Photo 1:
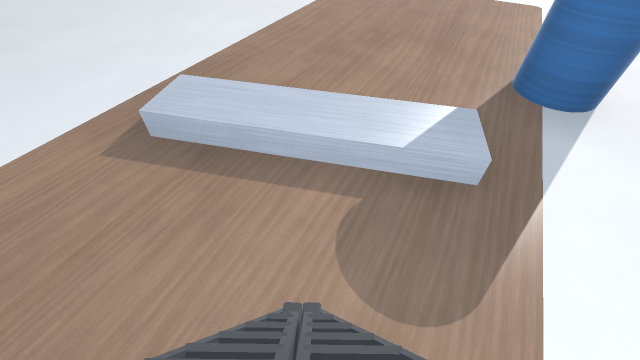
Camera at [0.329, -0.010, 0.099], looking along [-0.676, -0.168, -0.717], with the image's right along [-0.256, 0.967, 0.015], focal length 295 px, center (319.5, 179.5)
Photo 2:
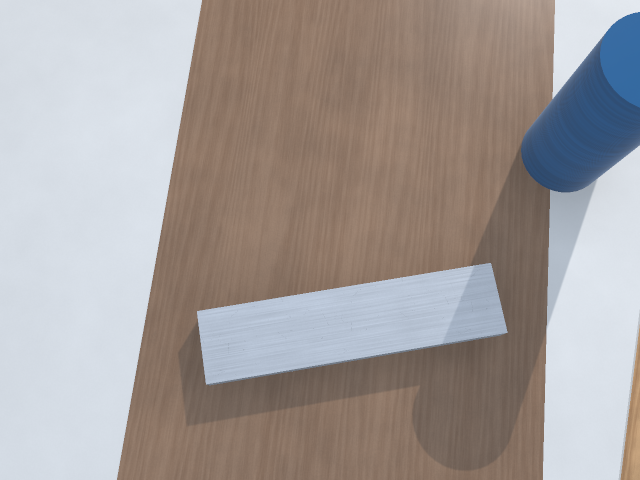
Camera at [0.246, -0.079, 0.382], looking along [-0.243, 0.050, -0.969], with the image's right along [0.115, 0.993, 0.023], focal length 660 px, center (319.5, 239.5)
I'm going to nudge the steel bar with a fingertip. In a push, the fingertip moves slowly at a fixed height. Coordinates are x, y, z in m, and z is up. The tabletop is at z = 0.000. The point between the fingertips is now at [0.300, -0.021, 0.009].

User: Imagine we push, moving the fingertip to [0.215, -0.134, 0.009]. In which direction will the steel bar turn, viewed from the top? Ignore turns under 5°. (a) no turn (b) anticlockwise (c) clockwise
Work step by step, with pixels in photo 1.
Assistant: The push goes from [302, 322] to [152, 108].
In photo 1, it goes mostly up.
The center of mass is at [310, 122].
The push's line passes left of the center of mass.
Pushing up, left of the center of mass, turns it clockwise.
Answer: c

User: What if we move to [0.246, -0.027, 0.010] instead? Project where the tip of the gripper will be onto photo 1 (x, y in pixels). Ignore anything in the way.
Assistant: [327, 184]
